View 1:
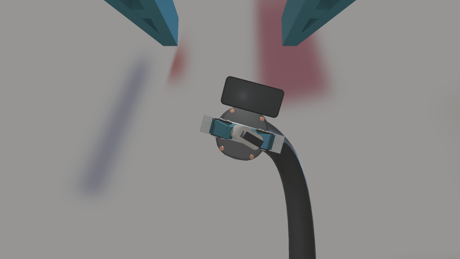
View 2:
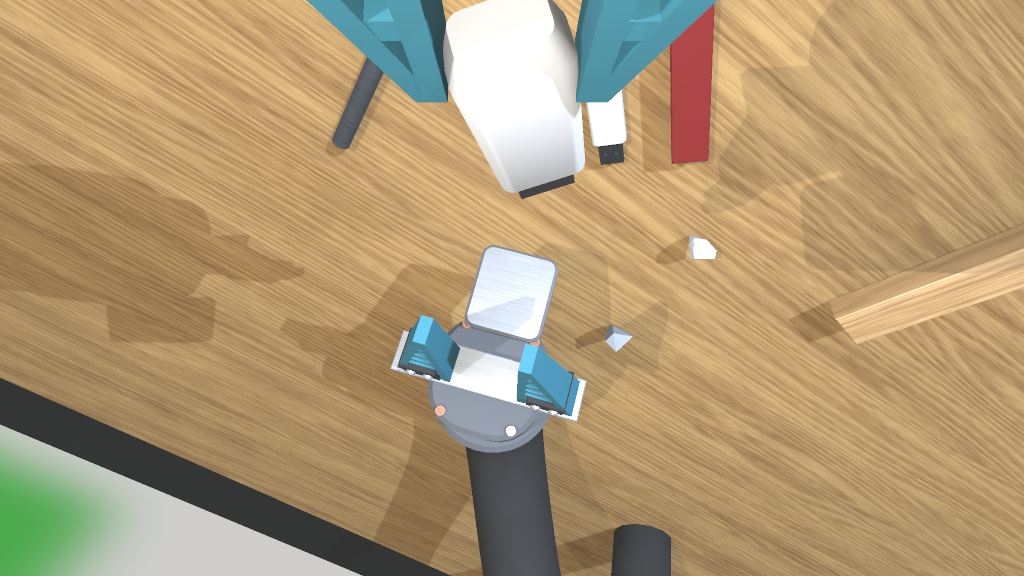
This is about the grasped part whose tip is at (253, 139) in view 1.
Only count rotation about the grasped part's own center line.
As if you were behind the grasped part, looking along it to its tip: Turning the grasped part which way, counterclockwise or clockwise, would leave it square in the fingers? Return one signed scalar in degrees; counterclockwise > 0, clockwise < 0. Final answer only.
-15.0
